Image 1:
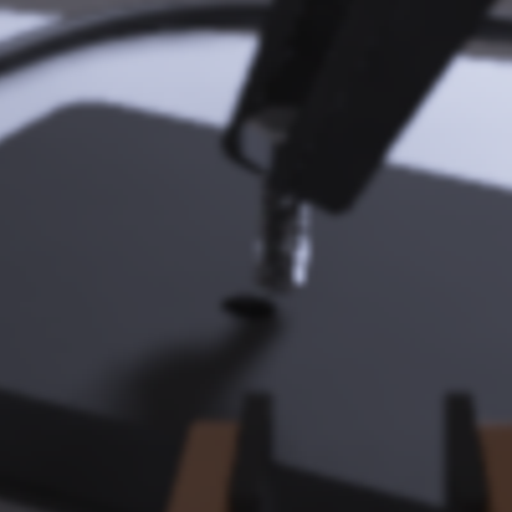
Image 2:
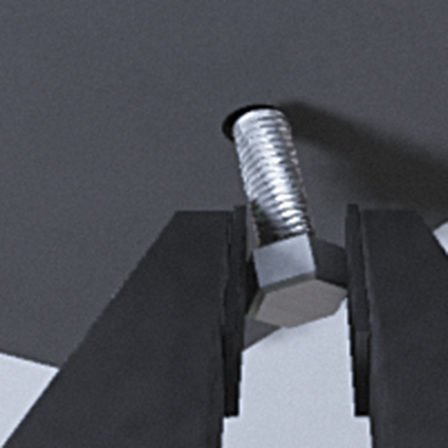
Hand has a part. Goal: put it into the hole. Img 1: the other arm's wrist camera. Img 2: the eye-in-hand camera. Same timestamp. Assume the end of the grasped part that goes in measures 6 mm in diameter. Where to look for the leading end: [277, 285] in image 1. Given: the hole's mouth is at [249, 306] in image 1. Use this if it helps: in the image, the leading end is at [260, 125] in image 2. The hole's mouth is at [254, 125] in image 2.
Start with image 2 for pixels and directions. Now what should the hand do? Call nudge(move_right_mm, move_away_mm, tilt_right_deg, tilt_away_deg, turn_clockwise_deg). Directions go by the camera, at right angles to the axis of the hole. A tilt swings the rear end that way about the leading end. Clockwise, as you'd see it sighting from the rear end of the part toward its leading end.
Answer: nudge(-0.7, 3.3, -2, -1, 0)

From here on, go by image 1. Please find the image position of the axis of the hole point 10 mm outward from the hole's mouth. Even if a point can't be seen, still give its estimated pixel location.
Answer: [254, 231]

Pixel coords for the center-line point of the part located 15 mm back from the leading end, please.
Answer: [286, 173]

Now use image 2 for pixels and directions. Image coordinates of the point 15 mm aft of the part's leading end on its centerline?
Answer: [287, 245]

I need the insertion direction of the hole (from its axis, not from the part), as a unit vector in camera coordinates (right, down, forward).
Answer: [-0.16, -0.80, 0.57]

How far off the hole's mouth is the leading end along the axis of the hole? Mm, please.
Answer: 2.8 mm

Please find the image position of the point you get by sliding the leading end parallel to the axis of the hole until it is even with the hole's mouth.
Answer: [257, 105]

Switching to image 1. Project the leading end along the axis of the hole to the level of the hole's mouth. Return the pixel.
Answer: [276, 305]

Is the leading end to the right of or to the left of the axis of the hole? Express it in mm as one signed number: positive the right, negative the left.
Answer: 3.3

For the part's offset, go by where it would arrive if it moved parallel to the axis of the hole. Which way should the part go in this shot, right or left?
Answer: It should go left.
